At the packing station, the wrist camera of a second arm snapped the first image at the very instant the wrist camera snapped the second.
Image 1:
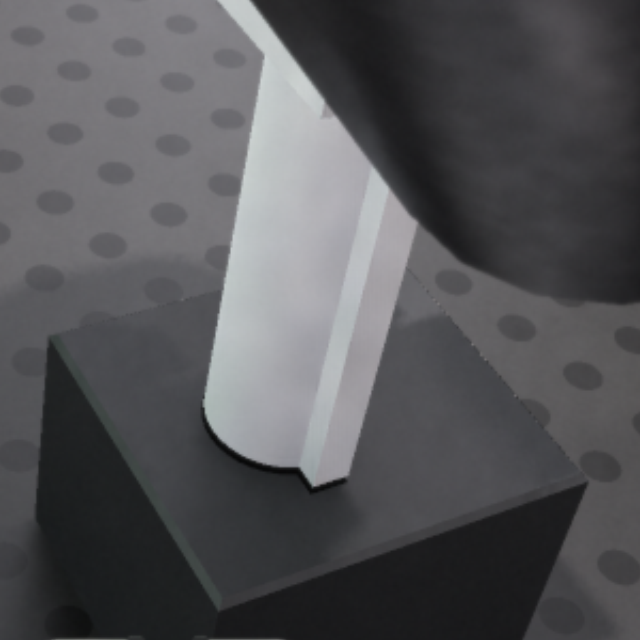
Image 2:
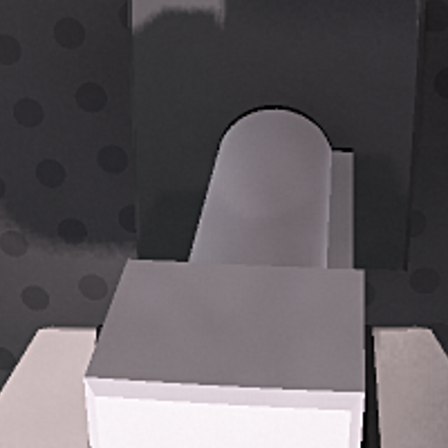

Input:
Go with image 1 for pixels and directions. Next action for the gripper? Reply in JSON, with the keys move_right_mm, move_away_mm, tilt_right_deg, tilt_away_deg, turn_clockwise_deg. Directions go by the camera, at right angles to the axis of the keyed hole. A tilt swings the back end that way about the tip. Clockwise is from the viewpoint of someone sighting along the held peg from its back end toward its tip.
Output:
{"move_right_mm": 0.0, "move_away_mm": 0.1, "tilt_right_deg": 0, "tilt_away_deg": 0, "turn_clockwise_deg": 0}
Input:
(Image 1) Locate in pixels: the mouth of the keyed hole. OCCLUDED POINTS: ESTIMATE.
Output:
[277, 416]
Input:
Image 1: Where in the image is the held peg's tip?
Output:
[278, 415]
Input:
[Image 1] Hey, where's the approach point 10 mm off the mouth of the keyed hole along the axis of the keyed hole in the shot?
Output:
[293, 344]
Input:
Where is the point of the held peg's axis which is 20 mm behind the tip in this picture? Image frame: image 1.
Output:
[311, 267]
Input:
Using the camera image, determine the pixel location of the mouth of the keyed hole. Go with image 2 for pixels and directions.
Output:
[275, 159]
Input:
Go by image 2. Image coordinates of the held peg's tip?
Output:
[275, 160]
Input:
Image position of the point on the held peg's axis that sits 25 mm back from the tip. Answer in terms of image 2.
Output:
[261, 250]
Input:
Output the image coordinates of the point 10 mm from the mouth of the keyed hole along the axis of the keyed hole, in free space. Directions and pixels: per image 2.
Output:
[269, 192]
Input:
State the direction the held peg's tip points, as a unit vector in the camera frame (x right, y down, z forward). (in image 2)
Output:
[0.10, -0.38, 0.92]
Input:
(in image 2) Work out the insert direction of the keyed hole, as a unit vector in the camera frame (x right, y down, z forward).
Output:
[0.10, -0.38, 0.92]
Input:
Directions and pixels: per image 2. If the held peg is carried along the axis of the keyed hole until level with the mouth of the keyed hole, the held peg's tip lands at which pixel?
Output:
[275, 159]
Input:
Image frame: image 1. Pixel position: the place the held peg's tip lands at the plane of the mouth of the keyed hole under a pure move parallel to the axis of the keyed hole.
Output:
[278, 416]
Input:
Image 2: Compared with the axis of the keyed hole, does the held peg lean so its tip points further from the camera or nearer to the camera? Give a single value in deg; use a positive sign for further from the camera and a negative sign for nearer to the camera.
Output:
0
